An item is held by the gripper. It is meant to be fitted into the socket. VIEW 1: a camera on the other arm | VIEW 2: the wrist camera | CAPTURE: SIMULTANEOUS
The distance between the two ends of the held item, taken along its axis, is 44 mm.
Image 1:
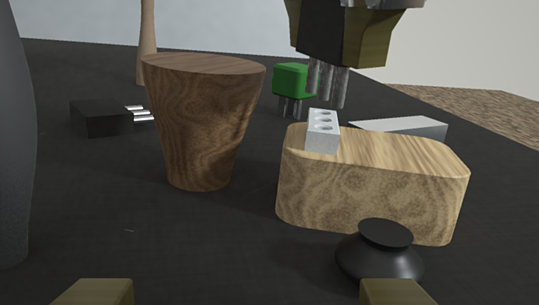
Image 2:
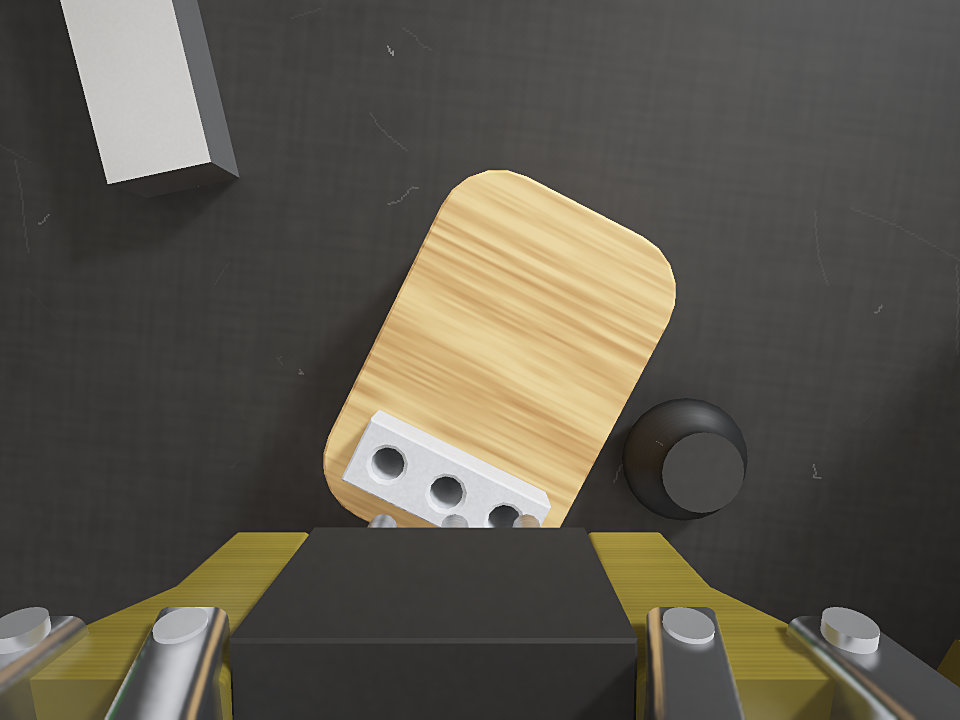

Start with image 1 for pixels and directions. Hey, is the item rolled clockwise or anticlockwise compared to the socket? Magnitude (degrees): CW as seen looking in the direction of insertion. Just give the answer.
anticlockwise, 26.7°
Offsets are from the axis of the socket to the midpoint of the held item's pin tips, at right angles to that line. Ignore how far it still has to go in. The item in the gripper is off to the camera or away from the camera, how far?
To the camera, 3.2 mm.
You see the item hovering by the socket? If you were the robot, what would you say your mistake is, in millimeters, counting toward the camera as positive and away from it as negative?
+3.2 mm
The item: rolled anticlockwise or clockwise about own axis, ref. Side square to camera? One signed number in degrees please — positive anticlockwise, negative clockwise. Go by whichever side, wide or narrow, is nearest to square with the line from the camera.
+29.2
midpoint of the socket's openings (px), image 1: (323,119)
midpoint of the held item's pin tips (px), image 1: (322,99)
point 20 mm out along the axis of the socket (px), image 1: (330,72)
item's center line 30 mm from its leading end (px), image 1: (334,23)
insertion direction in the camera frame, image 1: [-0.10, 0.93, 0.35]
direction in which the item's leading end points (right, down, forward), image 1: [-0.10, 0.93, 0.35]
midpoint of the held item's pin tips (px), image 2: (454,527)
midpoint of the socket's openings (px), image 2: (445,493)
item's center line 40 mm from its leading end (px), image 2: (436,683)
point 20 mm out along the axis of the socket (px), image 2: (437,536)
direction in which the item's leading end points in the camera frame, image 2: [0.00, -0.08, 1.00]
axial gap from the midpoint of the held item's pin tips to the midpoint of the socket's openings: 0.0092 m
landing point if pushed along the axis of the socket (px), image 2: (457,509)
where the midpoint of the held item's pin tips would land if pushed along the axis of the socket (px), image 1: (319,120)
